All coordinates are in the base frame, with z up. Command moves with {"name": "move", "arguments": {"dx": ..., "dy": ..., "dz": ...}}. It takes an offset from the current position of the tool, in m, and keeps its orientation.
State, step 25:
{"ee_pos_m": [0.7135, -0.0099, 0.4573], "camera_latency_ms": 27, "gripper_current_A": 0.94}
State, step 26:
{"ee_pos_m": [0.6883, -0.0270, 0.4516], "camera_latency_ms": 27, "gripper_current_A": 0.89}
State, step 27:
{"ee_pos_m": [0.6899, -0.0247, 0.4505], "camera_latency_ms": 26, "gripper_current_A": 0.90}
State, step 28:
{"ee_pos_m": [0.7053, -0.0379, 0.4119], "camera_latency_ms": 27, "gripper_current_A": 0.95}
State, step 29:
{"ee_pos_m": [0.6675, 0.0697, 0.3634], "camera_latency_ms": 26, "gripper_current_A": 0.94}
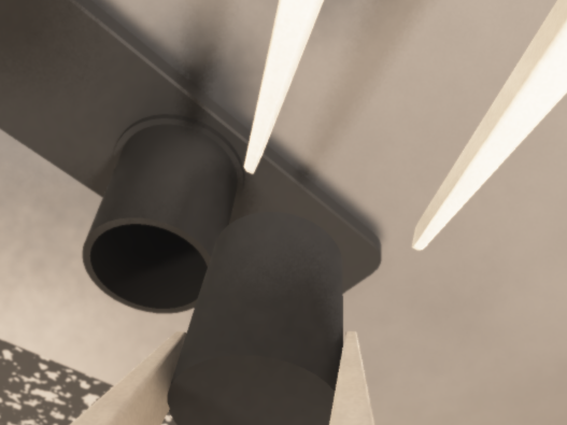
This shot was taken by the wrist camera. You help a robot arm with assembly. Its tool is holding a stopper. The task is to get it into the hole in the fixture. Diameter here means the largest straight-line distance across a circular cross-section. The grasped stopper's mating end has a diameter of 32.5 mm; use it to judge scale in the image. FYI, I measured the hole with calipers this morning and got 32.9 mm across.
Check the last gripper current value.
0.94 A

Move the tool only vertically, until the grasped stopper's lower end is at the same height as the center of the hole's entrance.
{"name": "move", "arguments": {"dx": 0.0000, "dy": 0.0000, "dz": -0.0268}}

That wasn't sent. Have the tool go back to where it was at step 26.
{"name": "move", "arguments": {"dx": 0.0208, "dy": -0.0967, "dz": 0.0882}}

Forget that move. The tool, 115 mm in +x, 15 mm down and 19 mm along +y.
{"name": "move", "arguments": {"dx": 0.1150, "dy": 0.0190, "dz": -0.0150}}
